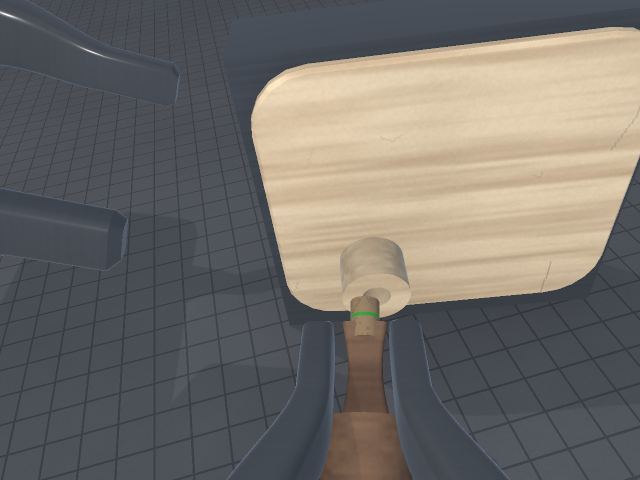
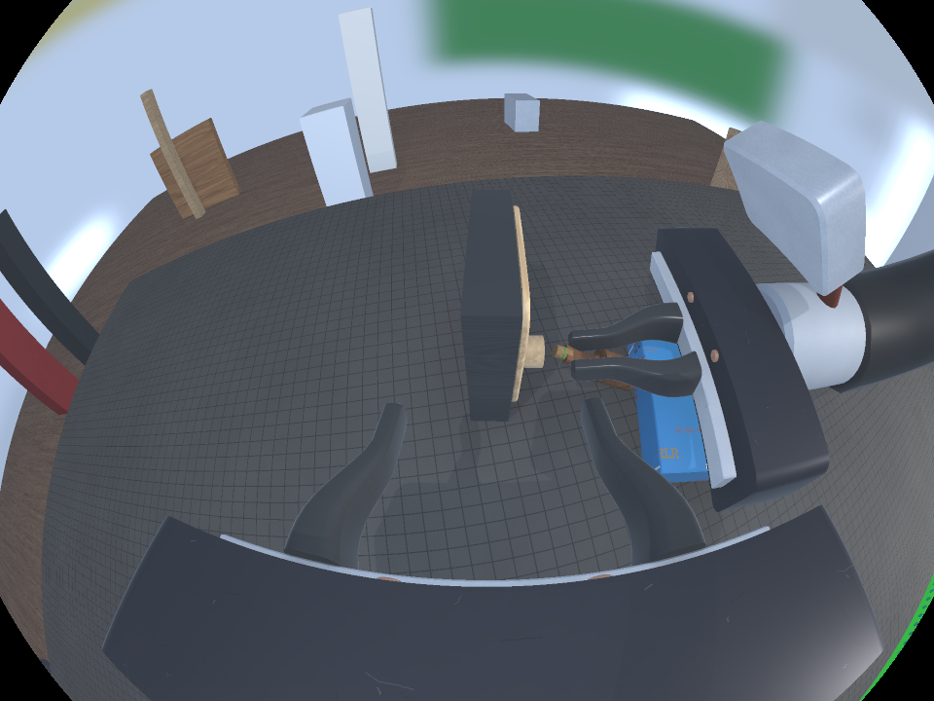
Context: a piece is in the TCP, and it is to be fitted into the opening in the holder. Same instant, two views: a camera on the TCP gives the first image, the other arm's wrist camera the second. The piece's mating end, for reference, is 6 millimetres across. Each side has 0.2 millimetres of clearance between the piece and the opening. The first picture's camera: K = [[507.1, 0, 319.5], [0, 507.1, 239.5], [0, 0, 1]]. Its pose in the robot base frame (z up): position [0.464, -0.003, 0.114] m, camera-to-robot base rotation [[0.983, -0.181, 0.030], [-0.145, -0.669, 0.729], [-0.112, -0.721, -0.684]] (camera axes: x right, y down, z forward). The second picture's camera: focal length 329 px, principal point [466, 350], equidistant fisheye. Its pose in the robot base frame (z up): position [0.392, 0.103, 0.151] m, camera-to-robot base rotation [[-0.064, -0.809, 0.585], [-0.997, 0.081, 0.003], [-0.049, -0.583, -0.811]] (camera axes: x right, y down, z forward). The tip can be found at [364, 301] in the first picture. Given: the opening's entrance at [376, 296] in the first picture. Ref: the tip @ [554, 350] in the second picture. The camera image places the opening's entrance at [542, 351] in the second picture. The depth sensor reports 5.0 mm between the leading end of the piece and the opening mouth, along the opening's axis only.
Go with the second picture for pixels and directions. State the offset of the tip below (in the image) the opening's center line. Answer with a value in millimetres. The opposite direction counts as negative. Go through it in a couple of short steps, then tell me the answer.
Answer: Tip at [554, 350], opening at [542, 351]
Gap along the axis ≈ 5.0 mm
Pushed straight in, it lands at [544, 350]
Its miss has a component of 1.3 px toward the top of the picture
Scale that way ≈ 2.18 px/mm
Offset = 1.3 / 2.18 = 0.6 mm
Answer: -0.6

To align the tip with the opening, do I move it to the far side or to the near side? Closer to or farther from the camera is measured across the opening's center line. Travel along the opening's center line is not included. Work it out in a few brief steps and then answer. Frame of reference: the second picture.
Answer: The second picture: tip at [554, 350], opening at [542, 351]
The first picture: tip at [364, 301], opening at [376, 296]
Let g be the gap along the axis, d the offset away from the second picture's camera, and s the offset downward in the second picture
s ≈ -0.6 mm
In the second picture it looks 5.8 mm out along the axis: 0.99 g - 0.16 d = 5.8
In the first picture it looks 0.5 mm out along the axis: 0.77 g + 0.54 d + 0.34 s = 0.5
Solving: g = 4.9 mm, d = -5.7 mm
Answer: far side

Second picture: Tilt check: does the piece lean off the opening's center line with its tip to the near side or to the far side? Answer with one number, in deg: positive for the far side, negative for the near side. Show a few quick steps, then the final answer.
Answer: Tip at [554, 350]
10 mm back along its center line: [573, 356]
If it were straight, that would be at [575, 350]
The difference has a component of 1.1 px to the far side
At about 0.54 px/mm, that's 1.1 / 0.54 = 2.0 mm
Its tail end leans asin(2.0 / 10) = 12° that way, so its tip points to the near side
Answer: -12

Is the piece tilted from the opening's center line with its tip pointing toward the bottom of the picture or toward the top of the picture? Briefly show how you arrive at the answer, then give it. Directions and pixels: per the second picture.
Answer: Tip at [554, 350]
10 mm back along its center line: [573, 356]
If it were straight, that would be at [575, 350]
The difference has a component of 5.8 px toward the bottom of the picture
At about 2.18 px/mm, that's 5.8 / 2.18 = 2.7 mm
Its tail end leans asin(2.7 / 10) = 16° that way, so its tip points toward the top of the picture
Answer: up
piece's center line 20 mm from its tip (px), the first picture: [365, 399]
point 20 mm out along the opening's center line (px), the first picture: [388, 375]
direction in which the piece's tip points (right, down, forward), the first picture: [0.03, -0.89, 0.46]
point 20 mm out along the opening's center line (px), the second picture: [582, 352]
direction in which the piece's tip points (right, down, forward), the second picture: [-0.95, -0.28, -0.14]
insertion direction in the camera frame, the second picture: [-1.00, -0.02, 0.07]
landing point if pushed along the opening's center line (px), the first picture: [362, 283]

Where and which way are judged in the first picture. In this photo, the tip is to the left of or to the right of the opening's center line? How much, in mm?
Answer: 2.6 mm left
